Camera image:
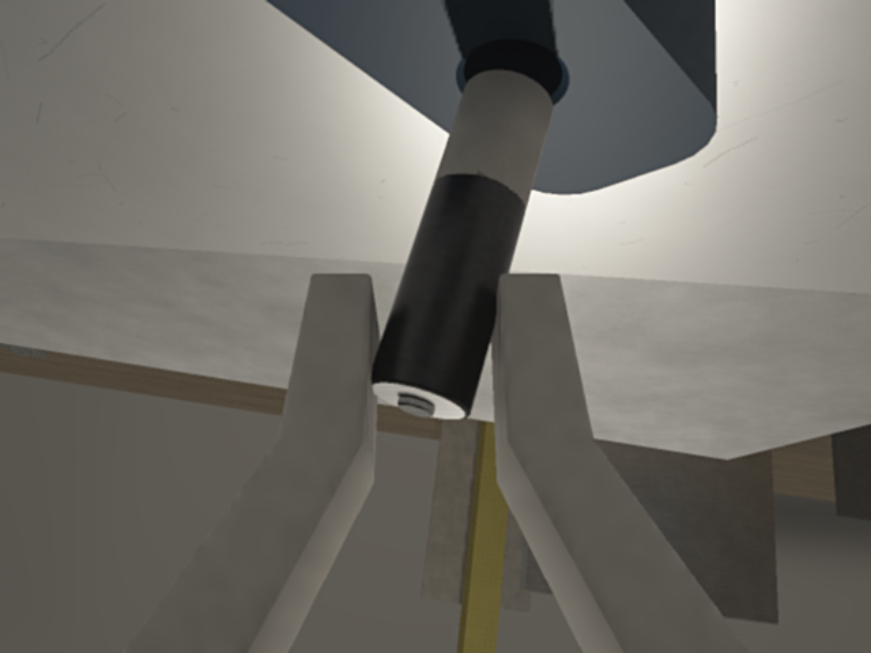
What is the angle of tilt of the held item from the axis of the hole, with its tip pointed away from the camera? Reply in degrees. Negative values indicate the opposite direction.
+1.1
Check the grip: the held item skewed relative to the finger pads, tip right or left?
right
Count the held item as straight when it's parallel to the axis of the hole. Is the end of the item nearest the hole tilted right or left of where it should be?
right
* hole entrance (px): (511, 80)
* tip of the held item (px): (508, 101)
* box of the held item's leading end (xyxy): [464, 68, 553, 131]
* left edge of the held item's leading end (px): (464, 92)
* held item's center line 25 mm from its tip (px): (466, 238)
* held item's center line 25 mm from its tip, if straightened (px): (492, 244)
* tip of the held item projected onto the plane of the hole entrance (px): (510, 79)
